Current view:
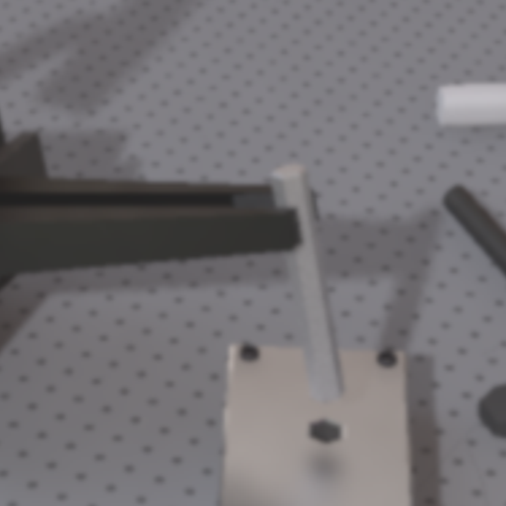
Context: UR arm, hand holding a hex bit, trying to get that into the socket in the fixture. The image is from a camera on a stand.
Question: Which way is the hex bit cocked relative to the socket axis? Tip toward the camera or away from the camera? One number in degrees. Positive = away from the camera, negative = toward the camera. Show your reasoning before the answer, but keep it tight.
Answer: If it were straight, the hex bit would be seen about 52° from end-on
It's seen about 64° from end-on
Its top leans 64 - 52 = 12° away from the camera, so its tip points toward the camera
=> -12

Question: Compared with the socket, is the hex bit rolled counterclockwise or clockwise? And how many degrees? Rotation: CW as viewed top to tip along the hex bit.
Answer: Can't tell exactly from this view: somewhere between 34° clockwise and 4° clockwise. A closer look or another angle would help.
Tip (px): (328, 396)
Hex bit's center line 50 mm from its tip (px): (297, 217)
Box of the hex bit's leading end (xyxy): [314, 389, 342, 402]
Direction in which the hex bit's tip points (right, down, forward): [0.19, 0.92, 0.35]

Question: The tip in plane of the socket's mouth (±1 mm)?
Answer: No
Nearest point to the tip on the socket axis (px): (327, 396)
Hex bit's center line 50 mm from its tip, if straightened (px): (337, 233)
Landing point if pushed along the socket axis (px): (326, 430)
